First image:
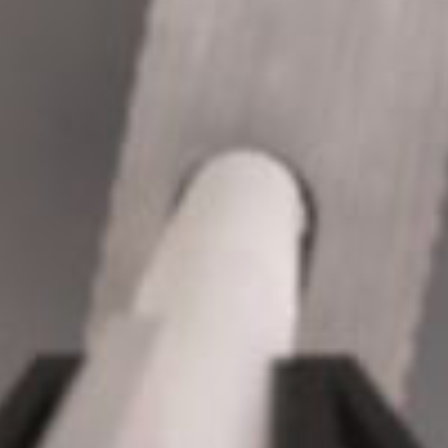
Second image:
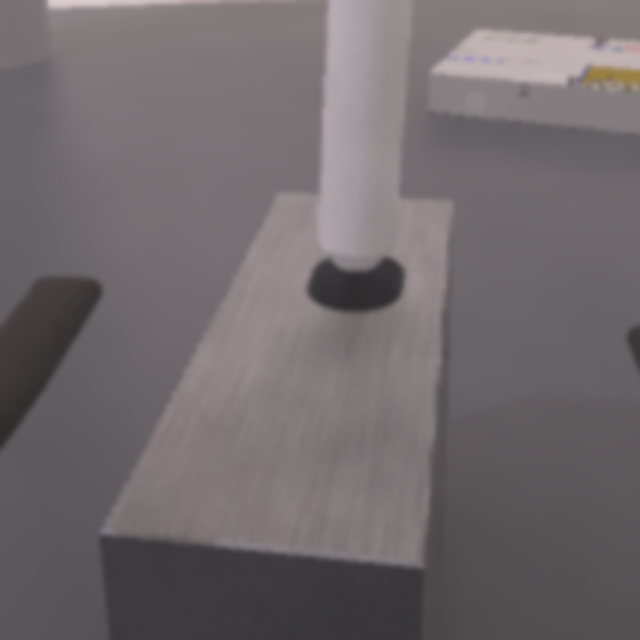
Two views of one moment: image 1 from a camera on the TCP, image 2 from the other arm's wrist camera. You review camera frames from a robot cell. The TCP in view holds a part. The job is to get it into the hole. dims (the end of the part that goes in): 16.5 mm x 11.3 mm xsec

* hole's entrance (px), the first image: (239, 244)
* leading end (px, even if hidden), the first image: (245, 226)
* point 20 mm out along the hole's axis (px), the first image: (239, 295)
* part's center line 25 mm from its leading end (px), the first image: (228, 286)
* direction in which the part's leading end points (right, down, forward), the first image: [0.09, -0.04, 1.00]
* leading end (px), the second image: (354, 255)
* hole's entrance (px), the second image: (357, 280)
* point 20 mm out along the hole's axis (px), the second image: (356, 160)
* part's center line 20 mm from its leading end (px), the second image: (362, 130)
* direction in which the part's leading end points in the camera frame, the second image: [-0.05, 0.95, 0.30]
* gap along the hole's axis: 6 mm
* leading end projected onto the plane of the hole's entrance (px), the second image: (354, 290)
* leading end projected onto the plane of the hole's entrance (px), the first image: (244, 213)
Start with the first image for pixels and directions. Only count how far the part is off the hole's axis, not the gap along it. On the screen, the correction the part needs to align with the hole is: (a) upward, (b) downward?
(b) downward
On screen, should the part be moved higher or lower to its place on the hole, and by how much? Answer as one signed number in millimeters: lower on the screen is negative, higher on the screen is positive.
-3 mm
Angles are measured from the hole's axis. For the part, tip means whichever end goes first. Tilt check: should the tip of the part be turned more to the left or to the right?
left
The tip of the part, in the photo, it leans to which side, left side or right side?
right
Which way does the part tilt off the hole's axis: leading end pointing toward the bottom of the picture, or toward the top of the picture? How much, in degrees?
down, 1 deg
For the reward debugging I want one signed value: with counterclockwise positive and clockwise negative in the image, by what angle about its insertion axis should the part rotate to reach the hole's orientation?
-10°
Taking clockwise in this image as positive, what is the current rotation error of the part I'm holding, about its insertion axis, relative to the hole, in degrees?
-10°
